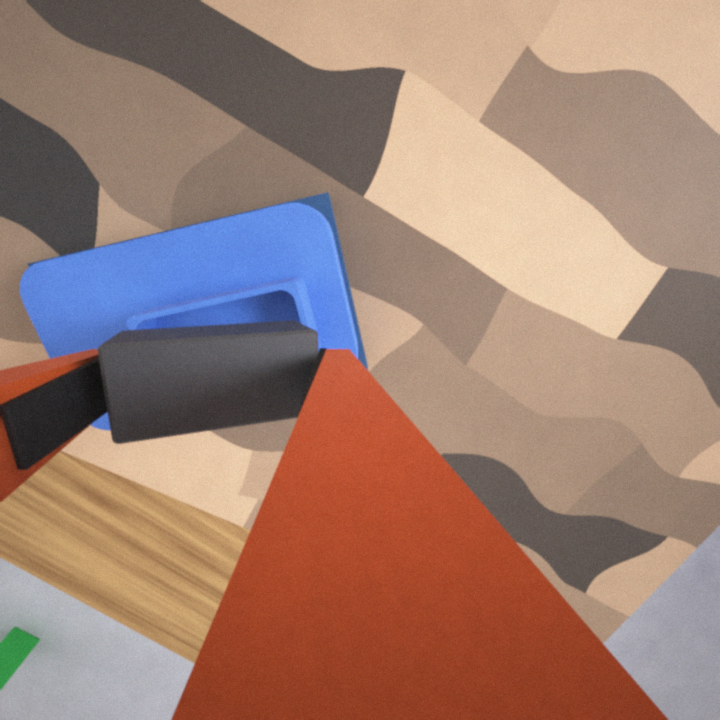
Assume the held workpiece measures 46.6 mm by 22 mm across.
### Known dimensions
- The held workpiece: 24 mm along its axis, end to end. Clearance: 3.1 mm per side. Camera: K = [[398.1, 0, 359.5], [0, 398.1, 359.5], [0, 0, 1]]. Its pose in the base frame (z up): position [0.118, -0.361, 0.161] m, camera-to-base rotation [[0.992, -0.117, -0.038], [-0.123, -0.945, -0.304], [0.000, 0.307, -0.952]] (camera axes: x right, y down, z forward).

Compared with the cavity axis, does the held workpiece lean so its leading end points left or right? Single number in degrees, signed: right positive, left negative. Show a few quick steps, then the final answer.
Leading end at (217, 363)
20 mm back along its center line: (221, 379)
If it were straight, that would be at (189, 389)
The difference has a component of 30.8 px right
At about 4.21 px/mm, that's 30.8 / 4.21 = 7.3 mm
Its tail end leans asin(7.3 / 20) = 21° that way, so its leading end points left
Final answer: -21
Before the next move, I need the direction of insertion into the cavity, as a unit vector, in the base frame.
[0.00, 0.00, -1.00]
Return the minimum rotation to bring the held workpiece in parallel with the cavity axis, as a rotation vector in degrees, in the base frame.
[3, -22, 0]
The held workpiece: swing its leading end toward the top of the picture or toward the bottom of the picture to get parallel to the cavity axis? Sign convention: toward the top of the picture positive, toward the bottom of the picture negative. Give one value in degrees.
6
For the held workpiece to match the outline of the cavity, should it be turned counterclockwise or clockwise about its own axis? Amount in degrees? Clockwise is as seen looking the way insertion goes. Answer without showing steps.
12 deg counterclockwise
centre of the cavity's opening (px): (224, 347)
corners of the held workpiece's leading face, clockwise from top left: (121, 333), (294, 322), (297, 388), (133, 408)
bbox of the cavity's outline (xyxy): [131, 287, 314, 402]
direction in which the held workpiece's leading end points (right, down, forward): [-0.37, -0.19, 0.91]
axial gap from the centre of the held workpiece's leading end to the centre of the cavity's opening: 17.6 mm
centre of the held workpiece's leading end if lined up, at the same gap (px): (204, 364)
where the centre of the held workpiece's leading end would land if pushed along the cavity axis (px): (236, 346)
